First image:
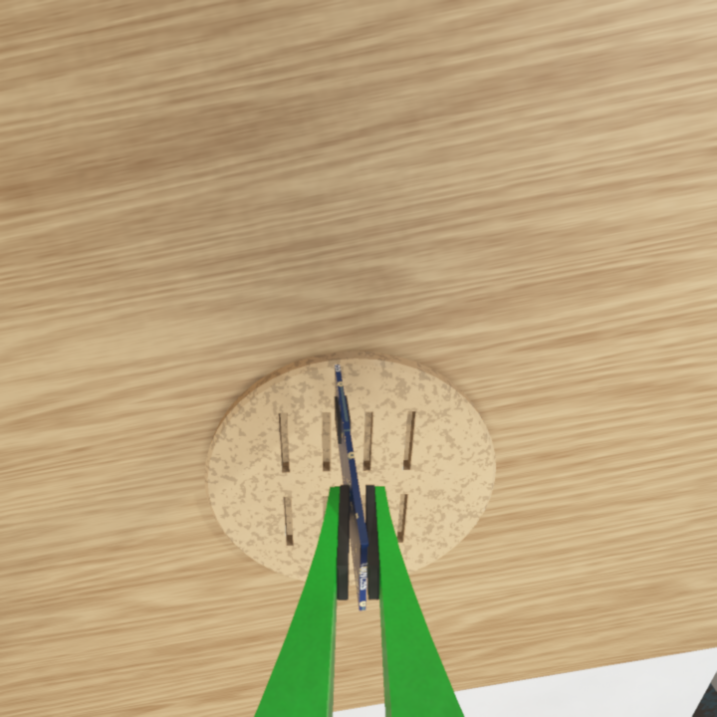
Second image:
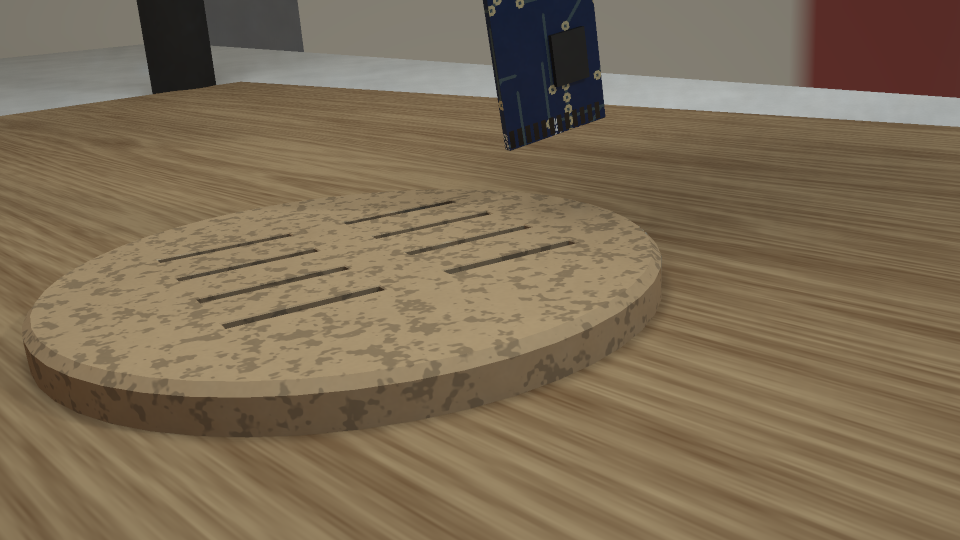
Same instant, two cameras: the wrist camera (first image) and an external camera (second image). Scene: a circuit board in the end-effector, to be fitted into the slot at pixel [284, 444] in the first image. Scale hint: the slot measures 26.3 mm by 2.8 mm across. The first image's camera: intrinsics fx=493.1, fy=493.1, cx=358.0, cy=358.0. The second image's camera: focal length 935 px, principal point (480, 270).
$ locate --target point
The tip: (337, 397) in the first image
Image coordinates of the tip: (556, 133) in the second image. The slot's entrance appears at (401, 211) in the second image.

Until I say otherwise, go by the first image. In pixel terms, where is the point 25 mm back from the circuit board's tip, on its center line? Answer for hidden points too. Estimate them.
(346, 456)

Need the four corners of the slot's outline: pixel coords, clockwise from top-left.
(278, 413), (286, 413), (289, 472), (281, 472)

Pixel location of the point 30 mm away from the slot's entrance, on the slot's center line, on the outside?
(276, 504)

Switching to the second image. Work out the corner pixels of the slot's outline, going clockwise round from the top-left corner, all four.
(342, 221), (451, 199), (457, 201), (347, 224)

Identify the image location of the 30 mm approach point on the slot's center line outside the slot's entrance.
(387, 70)

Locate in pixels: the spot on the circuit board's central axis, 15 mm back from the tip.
(547, 62)

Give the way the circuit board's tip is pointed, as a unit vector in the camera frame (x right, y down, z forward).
[0.15, 0.90, 0.42]

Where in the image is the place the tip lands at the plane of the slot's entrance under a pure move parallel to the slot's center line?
(560, 202)

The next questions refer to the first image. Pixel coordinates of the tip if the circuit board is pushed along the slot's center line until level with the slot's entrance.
(336, 373)

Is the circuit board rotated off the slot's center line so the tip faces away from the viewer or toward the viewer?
Toward

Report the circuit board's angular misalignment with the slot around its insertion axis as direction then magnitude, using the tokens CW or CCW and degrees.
CCW 2

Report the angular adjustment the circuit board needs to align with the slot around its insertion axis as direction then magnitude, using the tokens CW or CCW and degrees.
CW 2

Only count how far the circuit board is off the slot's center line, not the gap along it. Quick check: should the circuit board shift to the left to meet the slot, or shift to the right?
It should shift to the left.

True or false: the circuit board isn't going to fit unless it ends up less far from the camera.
False

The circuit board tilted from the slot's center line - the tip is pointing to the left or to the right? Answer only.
Left

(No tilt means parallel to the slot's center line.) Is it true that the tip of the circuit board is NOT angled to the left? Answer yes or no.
no

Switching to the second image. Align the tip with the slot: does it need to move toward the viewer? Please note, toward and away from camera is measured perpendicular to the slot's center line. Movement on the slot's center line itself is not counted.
No
